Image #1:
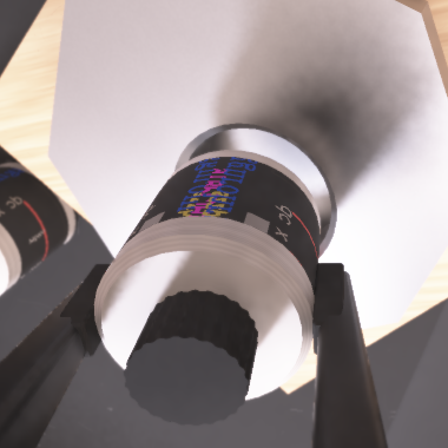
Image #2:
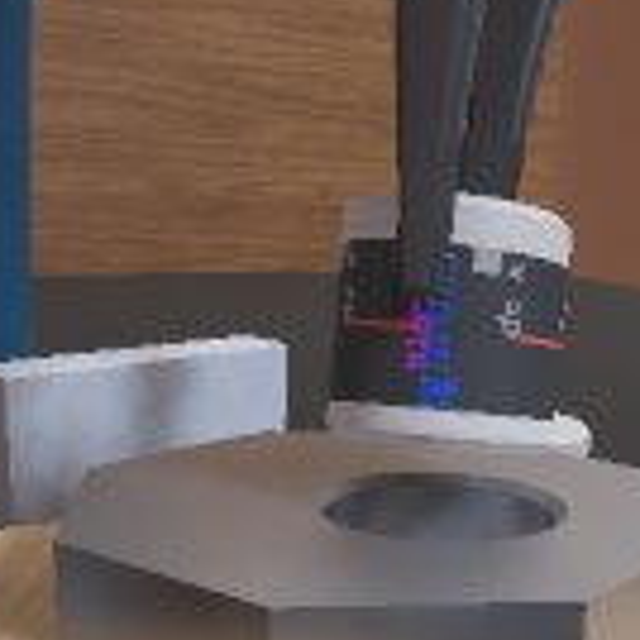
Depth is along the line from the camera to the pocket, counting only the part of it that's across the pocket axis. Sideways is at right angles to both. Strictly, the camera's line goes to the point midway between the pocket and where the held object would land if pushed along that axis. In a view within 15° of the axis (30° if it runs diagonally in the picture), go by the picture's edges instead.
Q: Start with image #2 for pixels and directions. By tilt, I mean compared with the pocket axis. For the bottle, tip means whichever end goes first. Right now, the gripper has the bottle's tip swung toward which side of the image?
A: Left
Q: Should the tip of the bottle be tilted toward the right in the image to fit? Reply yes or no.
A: yes
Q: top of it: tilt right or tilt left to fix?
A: left
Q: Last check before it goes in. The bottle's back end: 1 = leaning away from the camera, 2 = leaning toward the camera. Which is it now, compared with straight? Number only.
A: 1
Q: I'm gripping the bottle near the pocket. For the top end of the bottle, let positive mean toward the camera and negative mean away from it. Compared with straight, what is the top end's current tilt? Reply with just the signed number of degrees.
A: -12
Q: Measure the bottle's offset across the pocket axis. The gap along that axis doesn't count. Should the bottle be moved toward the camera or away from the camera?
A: toward the camera
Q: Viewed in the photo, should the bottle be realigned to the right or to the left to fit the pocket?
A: Right
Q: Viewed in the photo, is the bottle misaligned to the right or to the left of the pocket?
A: Left
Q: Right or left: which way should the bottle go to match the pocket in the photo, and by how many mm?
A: Right, 1 mm
